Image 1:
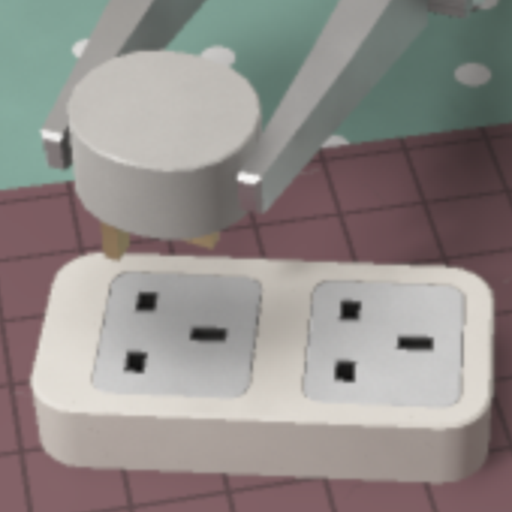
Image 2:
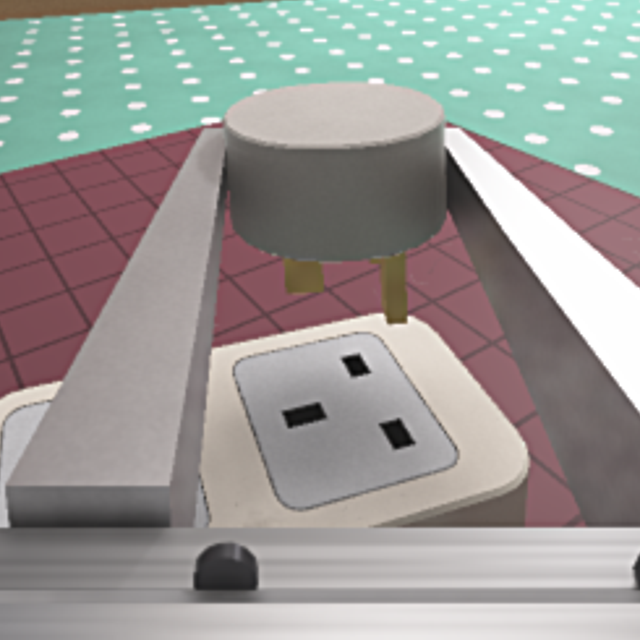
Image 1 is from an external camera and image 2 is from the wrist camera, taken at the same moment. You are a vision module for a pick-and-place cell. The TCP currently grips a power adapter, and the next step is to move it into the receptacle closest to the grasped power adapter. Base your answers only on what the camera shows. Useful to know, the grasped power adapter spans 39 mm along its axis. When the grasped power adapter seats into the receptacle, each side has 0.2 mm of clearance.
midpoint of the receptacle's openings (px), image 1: (178,333)
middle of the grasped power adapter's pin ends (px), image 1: (171,232)
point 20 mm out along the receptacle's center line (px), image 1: (174,273)
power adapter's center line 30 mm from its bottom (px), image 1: (166,138)
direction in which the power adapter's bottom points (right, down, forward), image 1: [-0.04, 0.64, 0.77]
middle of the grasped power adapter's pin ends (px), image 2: (340,287)
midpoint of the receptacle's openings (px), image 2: (336,407)
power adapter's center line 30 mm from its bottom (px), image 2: (333,152)
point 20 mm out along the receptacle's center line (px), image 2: (335,328)
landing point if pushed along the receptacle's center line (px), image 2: (340,414)
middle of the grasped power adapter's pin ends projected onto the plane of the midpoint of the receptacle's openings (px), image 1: (179,327)

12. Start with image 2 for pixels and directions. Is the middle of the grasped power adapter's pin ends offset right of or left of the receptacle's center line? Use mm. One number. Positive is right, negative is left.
0.9

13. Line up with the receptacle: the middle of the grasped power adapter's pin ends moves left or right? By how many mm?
left, 0.9 mm

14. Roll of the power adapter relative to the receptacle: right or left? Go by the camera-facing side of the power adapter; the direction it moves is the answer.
left

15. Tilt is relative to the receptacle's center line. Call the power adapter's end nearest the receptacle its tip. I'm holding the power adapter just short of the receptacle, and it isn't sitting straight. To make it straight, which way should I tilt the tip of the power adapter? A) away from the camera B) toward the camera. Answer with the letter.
A

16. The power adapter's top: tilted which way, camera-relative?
Away from the camera.

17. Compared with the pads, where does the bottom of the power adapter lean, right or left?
right

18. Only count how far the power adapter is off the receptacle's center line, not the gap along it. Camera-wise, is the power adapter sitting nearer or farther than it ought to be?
nearer

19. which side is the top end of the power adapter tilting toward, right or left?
left

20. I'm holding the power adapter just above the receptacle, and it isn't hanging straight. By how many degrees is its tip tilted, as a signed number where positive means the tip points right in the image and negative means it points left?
2°
